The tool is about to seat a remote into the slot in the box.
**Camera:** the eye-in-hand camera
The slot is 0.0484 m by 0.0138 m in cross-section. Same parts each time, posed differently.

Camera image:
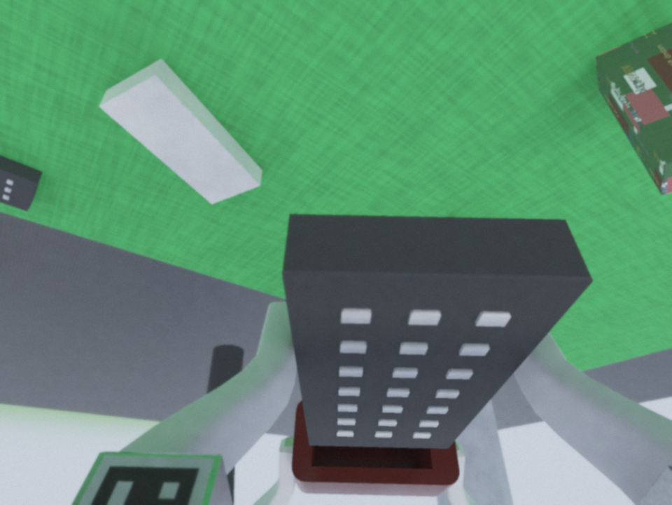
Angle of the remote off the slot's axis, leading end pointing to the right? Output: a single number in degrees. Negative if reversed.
0

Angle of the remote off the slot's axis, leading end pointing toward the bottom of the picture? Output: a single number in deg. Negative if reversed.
0

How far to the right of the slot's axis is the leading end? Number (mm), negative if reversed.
0.0

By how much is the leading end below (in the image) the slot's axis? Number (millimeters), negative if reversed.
0.0

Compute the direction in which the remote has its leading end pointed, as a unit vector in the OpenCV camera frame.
[-0.01, 0.63, 0.78]

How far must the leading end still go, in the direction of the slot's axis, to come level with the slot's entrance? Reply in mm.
Hard to tell from nearly end-on: roughly 22 to 42 mm. A look from the side would help.

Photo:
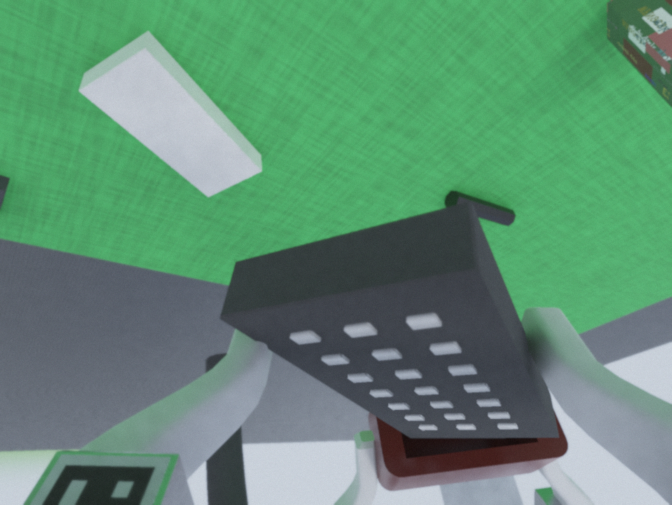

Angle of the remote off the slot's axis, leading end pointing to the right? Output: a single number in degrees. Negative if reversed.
29

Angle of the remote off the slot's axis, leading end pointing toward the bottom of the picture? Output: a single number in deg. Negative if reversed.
-1

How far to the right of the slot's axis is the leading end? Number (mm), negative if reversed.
0.2

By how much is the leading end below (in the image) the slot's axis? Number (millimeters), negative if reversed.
-0.2

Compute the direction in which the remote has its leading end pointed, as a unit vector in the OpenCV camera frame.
[0.48, 0.53, 0.69]

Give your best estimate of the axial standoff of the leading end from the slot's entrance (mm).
13.3

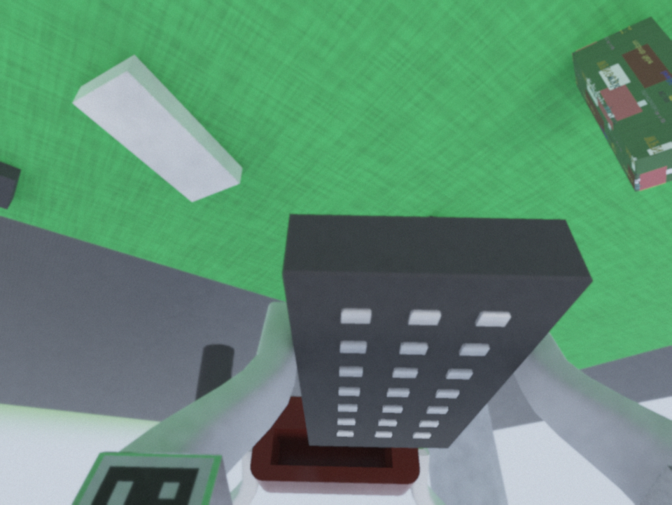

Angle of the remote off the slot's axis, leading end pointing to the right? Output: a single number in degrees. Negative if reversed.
0

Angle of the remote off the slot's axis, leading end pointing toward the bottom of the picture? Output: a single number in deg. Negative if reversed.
0

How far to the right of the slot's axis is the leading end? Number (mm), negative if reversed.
16.2

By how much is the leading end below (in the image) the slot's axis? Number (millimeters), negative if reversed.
-0.1

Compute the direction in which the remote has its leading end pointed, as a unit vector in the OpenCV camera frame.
[-0.01, 0.63, 0.78]

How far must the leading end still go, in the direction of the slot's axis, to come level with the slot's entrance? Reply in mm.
Hard to tell from nearly end-on: roughly 20 to 39 mm. A look from the side would help.

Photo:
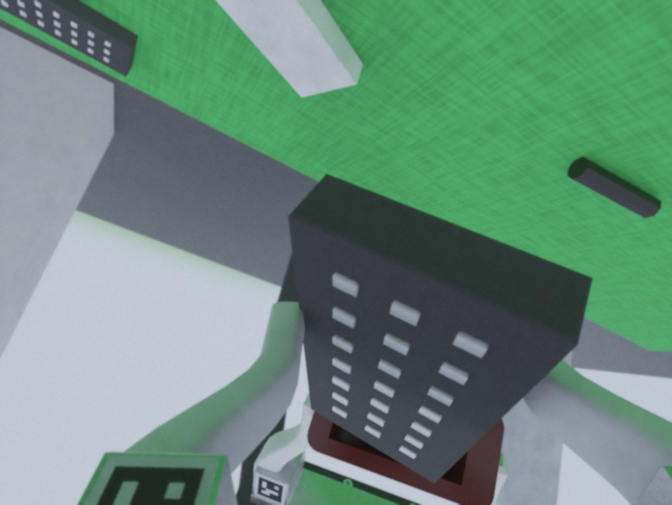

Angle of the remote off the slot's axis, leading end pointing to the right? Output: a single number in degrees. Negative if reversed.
-5

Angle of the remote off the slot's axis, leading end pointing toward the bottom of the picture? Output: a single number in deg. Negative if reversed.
14

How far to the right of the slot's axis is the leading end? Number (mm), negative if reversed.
-7.0

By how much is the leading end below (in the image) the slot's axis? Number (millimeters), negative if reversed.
-4.3

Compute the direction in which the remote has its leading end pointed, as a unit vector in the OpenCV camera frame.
[-0.01, 0.63, 0.78]

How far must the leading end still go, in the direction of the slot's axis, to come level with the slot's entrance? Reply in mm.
Hard to tell from nearly end-on: roughly 0 to 16 mm. A look from the side would help.

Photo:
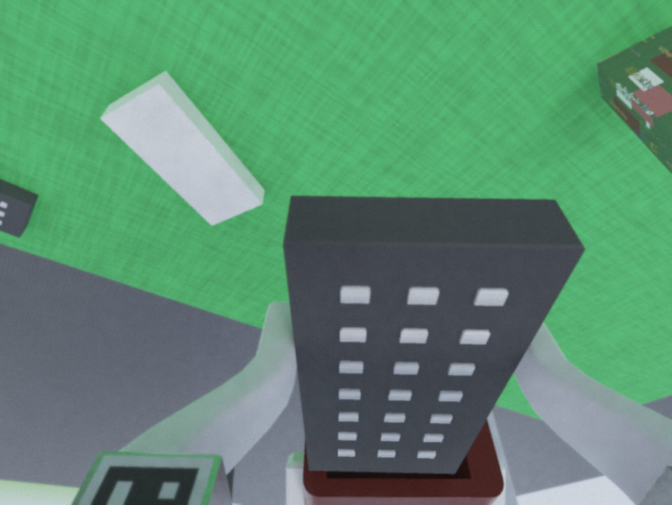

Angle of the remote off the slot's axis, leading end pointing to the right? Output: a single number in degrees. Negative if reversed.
0

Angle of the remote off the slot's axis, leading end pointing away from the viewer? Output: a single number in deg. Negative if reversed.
0

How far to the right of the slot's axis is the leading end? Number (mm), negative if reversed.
-5.7

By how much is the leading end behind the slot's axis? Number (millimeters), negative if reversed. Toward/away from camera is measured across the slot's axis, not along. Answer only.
-2.1

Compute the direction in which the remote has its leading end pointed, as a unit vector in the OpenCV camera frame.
[0.00, 0.72, 0.69]

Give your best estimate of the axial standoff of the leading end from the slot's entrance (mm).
5.1

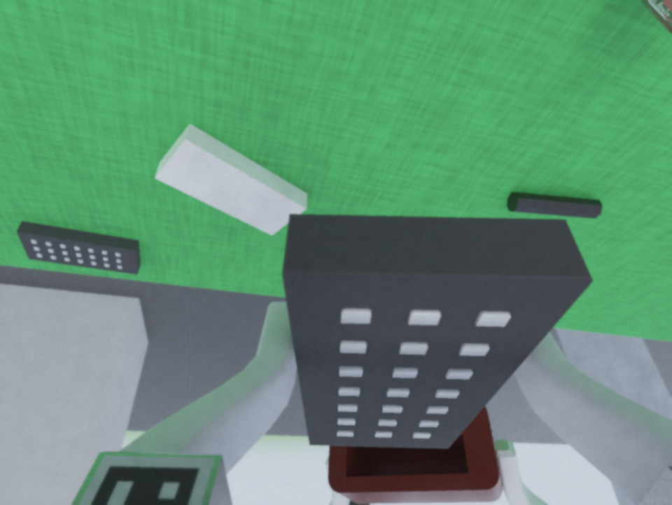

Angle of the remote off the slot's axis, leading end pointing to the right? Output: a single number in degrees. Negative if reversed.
-20

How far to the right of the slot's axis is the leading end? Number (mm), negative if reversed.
-2.2

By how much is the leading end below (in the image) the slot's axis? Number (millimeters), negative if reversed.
-2.7

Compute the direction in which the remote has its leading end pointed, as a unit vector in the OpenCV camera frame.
[-0.01, 0.63, 0.78]

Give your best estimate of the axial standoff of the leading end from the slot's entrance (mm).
30.0

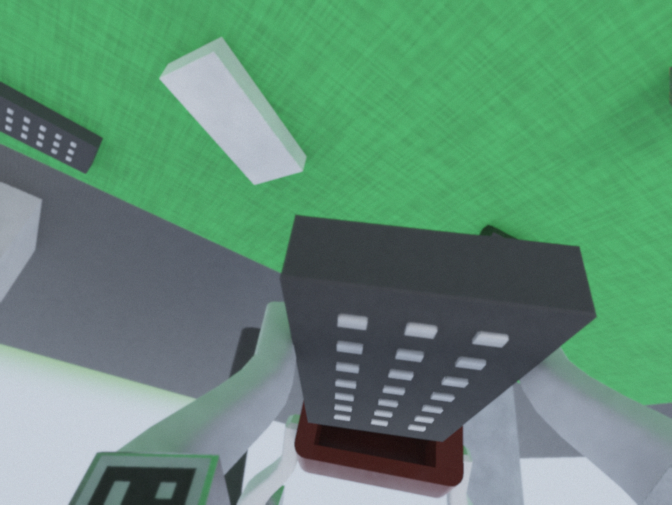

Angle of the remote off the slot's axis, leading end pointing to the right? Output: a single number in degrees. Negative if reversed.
-2

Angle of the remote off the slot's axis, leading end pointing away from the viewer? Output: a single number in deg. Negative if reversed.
4

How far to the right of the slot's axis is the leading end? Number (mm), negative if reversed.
-2.4

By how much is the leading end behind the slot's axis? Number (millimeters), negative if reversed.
1.3

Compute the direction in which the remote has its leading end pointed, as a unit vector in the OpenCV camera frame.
[-0.01, 0.56, 0.83]

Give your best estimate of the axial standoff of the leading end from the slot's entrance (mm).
24.3
